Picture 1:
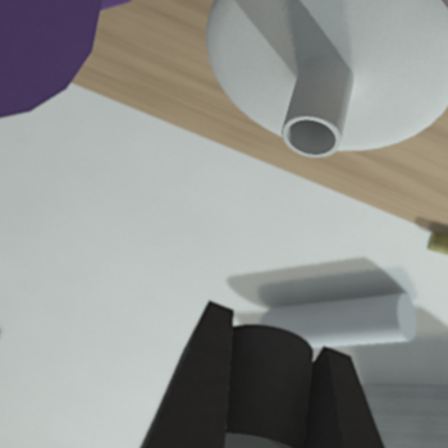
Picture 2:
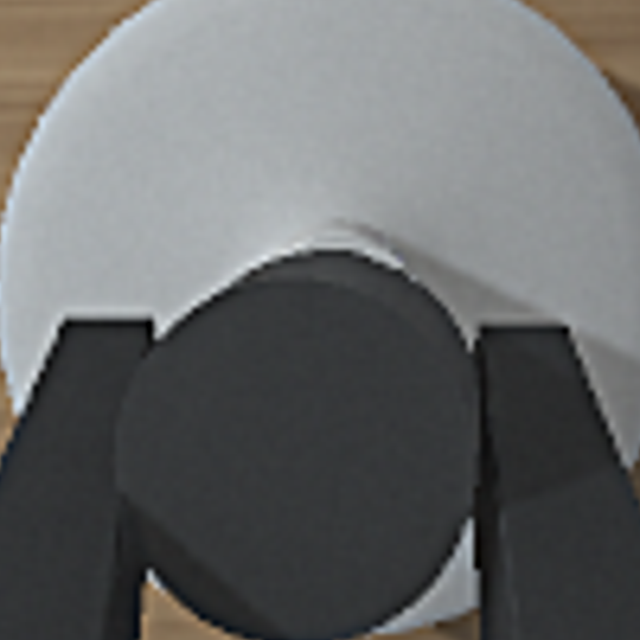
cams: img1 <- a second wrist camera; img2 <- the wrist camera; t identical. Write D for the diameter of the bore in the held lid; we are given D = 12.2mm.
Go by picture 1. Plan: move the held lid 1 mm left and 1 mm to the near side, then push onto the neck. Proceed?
No. Tilt the held lid's tail end 5° left, pivoting on its leading end. Then make that move, and push it straight on.
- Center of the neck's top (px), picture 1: [311, 137]
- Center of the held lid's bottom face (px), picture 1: [265, 345]
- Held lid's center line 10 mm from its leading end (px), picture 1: [255, 410]
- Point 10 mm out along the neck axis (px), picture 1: [300, 178]
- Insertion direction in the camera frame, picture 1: [0.22, -0.78, 0.59]
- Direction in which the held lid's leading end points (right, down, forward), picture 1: [0.14, -0.81, 0.57]
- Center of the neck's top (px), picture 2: [339, 319]
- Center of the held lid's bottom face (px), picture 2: [326, 405]
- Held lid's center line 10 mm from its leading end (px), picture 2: [306, 439]
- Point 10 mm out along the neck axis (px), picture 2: [340, 336]
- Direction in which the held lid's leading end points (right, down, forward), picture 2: [0.09, 0.07, 0.99]
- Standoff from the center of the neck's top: 42 mm
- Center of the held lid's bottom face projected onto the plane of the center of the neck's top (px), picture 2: [324, 311]
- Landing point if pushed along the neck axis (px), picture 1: [314, 141]
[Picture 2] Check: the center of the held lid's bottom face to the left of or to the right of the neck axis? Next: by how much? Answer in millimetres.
1 mm left
